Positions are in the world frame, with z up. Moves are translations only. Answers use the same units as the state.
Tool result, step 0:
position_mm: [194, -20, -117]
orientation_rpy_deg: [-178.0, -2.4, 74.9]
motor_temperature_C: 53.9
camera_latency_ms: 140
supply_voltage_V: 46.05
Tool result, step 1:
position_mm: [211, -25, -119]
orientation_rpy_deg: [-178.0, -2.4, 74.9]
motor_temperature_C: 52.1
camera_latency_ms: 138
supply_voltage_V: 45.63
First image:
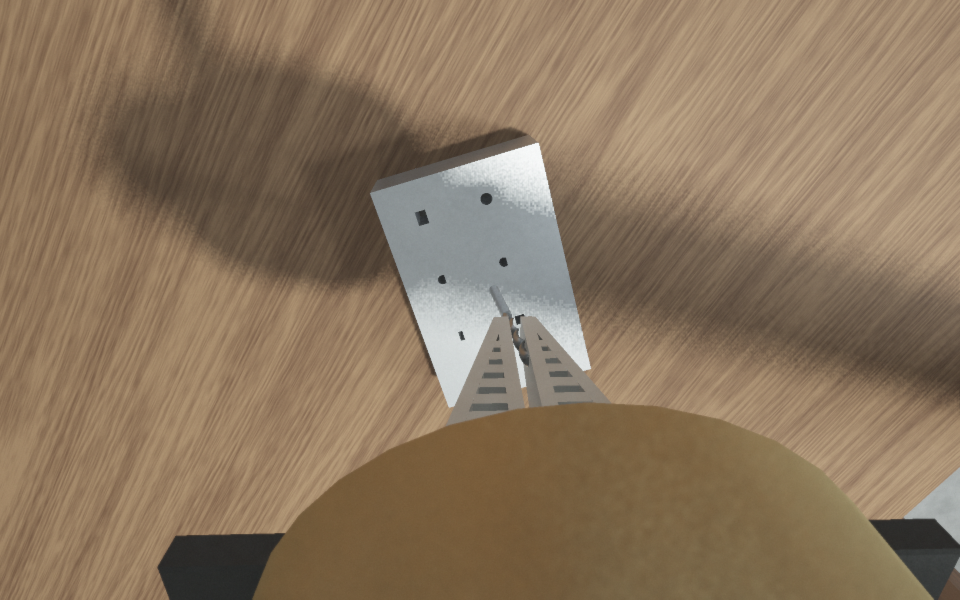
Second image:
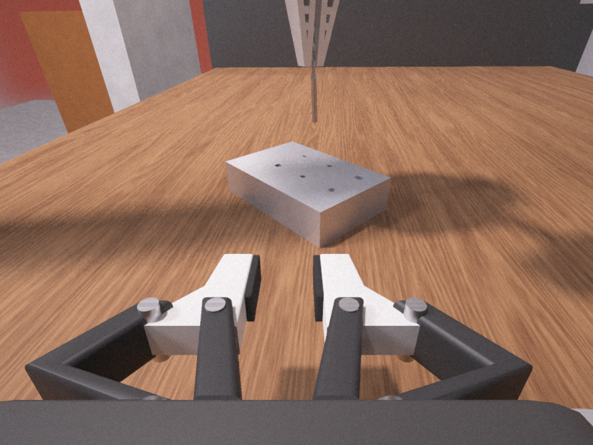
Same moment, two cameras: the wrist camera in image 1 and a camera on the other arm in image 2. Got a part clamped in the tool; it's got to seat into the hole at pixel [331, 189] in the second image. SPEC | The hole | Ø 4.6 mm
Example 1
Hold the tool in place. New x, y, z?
[211, -25, -119]
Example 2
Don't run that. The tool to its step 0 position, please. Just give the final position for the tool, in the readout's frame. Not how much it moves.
[194, -20, -117]
